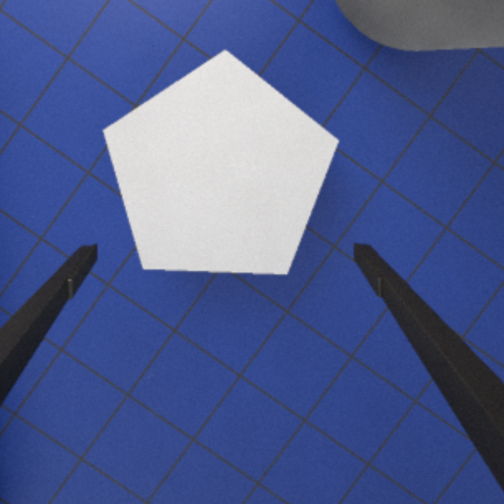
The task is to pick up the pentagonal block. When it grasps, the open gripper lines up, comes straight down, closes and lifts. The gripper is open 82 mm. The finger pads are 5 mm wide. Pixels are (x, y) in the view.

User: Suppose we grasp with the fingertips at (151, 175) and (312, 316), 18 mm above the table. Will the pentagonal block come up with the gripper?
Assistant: No
